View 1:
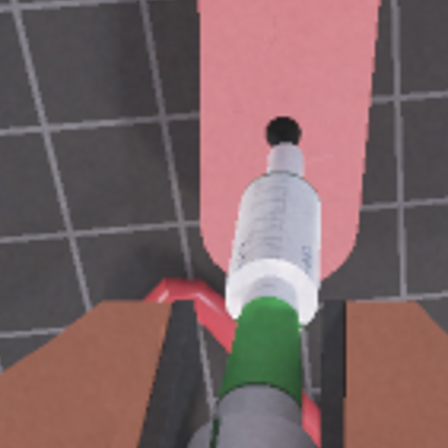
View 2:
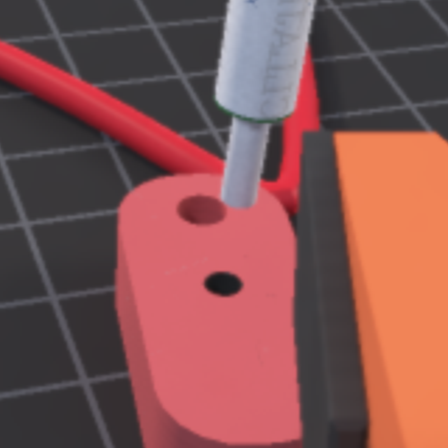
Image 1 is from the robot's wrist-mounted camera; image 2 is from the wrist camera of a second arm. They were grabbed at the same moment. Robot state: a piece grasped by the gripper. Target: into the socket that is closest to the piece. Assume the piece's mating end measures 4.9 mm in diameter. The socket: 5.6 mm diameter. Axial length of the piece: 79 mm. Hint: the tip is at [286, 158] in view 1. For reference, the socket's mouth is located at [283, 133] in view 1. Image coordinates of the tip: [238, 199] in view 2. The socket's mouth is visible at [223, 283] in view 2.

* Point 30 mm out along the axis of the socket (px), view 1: [290, 218]
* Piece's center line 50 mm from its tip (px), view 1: [264, 368]
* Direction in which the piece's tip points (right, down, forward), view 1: [0.00, -0.62, 0.79]
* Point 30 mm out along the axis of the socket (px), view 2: [239, 107]
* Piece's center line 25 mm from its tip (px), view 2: [266, 32]
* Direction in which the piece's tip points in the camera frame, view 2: [-0.13, 0.81, 0.57]
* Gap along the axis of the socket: 17.3 mm
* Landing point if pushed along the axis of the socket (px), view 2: [228, 297]
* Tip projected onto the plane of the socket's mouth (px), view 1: [282, 114]

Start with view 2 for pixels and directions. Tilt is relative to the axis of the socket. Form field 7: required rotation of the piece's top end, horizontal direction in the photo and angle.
Left, 4°

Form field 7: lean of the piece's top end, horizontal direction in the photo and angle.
Right, 4°

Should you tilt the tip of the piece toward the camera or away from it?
away

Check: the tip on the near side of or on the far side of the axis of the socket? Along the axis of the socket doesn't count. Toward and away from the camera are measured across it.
Near side

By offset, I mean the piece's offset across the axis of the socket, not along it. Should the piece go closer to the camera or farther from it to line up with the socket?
Farther

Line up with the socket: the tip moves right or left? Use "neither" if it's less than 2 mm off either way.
neither

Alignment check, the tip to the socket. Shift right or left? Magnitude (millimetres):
Left, 1.0 mm

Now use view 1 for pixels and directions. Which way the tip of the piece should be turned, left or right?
It should be turned to the left.

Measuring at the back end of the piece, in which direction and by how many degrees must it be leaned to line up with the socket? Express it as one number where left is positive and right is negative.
-5°
